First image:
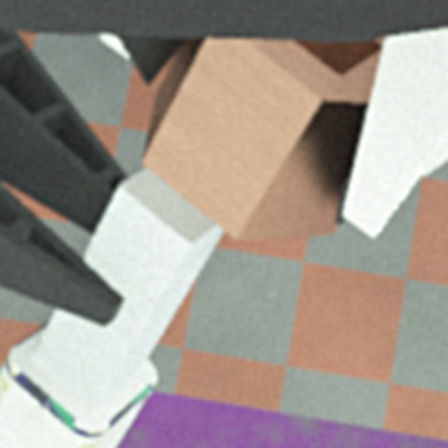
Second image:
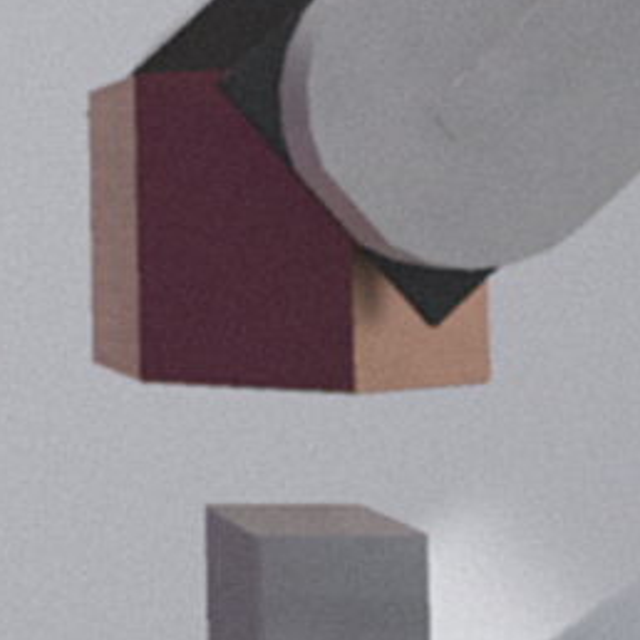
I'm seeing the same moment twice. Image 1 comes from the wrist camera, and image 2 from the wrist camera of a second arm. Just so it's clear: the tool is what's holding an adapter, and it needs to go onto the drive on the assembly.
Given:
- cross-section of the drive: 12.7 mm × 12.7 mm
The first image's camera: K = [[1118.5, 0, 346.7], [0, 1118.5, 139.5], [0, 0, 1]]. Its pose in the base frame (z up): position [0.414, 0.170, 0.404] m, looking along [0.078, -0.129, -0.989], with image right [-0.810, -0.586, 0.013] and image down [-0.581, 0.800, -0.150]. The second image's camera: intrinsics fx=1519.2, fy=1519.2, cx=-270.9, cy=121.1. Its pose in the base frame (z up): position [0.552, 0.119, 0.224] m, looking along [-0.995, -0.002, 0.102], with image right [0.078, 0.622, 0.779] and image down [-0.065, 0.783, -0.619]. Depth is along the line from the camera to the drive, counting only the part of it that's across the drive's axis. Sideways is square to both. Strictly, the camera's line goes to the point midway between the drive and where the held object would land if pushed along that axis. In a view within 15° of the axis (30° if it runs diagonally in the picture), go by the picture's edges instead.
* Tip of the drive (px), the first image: (180, 197)
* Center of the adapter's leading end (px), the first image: (241, 164)
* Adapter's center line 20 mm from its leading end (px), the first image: (309, 49)
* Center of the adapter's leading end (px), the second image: (279, 374)
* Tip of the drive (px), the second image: (311, 519)
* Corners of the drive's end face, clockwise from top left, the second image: (201, 503), (360, 503), (433, 536), (256, 536)
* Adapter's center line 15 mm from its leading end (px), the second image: (274, 185)
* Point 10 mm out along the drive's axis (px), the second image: (307, 385)
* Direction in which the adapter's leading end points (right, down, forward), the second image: [0.00, 1.00, -0.07]
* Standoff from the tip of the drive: 10.4 mm
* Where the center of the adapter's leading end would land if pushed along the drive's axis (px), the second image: (282, 506)
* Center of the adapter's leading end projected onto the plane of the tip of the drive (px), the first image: (209, 218)

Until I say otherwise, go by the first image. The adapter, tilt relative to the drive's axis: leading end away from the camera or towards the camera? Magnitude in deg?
0 degrees

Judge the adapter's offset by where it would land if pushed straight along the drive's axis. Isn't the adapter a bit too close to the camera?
Yes

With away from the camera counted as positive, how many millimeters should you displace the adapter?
1.0 mm

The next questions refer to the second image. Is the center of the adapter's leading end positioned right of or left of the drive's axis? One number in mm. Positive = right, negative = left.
-2.1

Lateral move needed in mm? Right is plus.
2.1 mm
